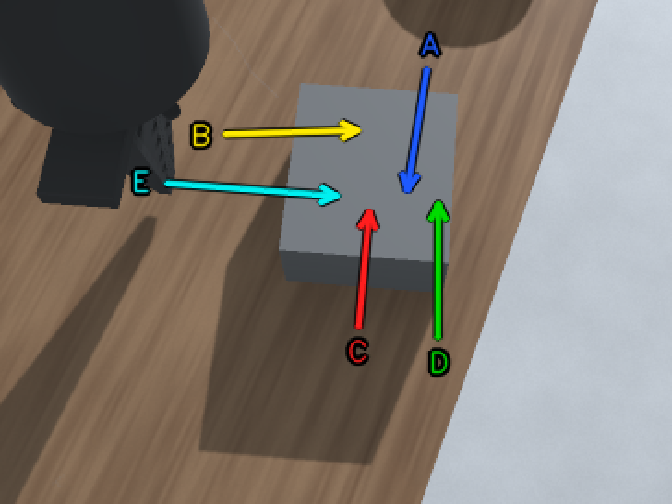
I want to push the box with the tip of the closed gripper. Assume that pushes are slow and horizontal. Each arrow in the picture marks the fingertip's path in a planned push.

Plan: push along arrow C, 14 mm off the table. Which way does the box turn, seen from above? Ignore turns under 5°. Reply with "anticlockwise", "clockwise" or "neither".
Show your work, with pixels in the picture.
The push goes from [358, 326] to [369, 212].
In the picture, it goes mostly up.
The center of mass is at [371, 188].
The push's line passes through the center of mass.
Pushing up, through the center of mass, slides it with almost no turn.
Answer: neither
